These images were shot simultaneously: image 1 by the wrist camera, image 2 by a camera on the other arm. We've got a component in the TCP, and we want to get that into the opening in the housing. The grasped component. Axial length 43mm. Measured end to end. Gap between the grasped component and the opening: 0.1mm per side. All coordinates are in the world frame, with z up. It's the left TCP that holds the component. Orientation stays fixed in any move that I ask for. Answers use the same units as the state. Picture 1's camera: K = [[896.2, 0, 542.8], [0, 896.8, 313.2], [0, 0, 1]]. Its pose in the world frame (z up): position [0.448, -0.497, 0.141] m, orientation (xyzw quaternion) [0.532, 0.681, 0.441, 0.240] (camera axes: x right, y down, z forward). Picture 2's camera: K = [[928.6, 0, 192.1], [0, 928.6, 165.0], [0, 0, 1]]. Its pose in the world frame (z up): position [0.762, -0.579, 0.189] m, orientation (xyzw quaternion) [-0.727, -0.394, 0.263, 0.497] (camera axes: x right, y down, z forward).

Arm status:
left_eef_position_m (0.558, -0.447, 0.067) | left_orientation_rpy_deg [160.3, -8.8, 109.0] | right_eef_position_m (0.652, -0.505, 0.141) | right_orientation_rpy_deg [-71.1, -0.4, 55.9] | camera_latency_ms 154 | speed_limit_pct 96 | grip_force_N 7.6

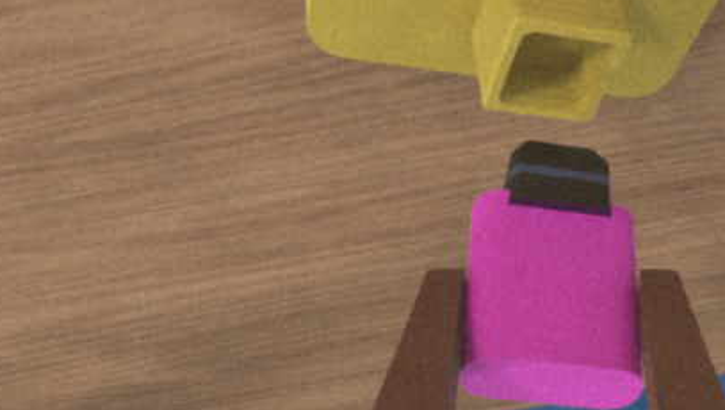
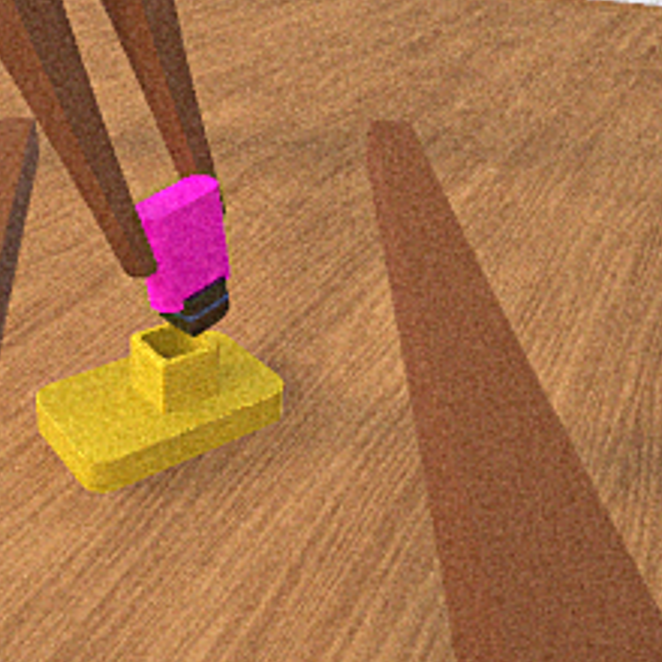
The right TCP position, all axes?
(0.652, -0.505, 0.141)
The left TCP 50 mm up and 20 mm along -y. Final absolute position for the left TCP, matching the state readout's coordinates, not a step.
(0.558, -0.467, 0.117)
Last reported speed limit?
96%
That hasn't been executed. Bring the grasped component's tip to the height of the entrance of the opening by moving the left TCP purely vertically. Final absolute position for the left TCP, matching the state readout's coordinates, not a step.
(0.558, -0.447, 0.055)
